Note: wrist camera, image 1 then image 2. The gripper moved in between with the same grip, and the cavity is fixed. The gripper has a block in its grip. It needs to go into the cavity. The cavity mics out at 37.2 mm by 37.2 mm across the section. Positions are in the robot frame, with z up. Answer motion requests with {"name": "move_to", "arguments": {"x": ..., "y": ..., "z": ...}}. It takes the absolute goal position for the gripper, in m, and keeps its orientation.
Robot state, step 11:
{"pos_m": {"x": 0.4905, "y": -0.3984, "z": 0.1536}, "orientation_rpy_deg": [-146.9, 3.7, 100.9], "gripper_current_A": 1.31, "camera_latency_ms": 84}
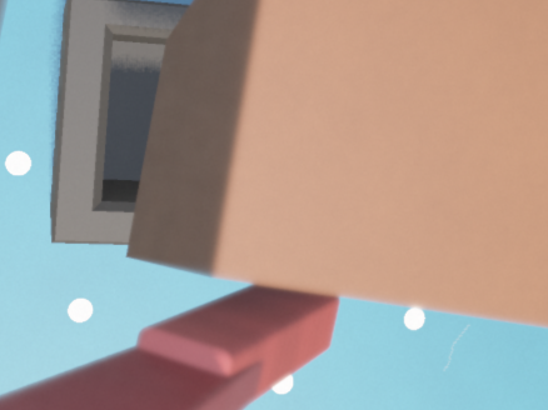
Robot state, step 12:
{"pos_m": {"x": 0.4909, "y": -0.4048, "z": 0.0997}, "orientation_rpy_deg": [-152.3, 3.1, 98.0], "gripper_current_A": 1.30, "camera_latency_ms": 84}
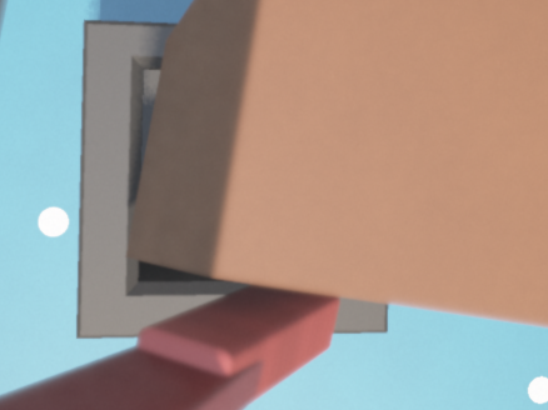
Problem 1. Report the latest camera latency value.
84 ms
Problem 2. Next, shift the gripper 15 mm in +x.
{"name": "move_to", "arguments": {"x": 0.5059, "y": -0.4048, "z": 0.0997}}
